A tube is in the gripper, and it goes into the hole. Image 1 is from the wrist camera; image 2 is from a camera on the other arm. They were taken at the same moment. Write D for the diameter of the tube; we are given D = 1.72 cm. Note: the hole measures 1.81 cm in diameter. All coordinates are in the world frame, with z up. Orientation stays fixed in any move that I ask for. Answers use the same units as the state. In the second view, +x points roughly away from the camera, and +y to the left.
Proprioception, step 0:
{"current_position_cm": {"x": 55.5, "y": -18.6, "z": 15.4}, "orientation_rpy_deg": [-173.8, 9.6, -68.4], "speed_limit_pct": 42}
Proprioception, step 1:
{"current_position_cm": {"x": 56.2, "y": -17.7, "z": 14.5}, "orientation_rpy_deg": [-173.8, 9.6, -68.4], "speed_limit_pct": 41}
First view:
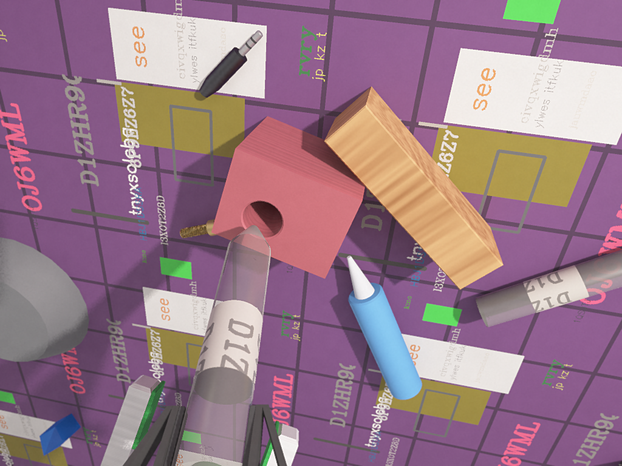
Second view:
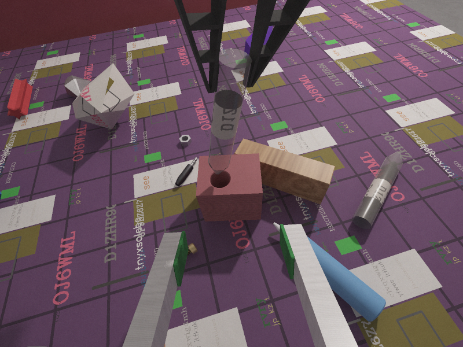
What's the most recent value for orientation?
[-173.8, 9.6, -68.4]

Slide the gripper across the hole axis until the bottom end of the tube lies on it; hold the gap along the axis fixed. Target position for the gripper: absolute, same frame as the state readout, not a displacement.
{"x": 56.2, "y": -17.8, "z": 14.5}

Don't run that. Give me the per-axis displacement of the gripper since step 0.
{"x": 0.7, "y": 0.9, "z": -0.9}

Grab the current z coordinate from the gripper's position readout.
14.5 cm
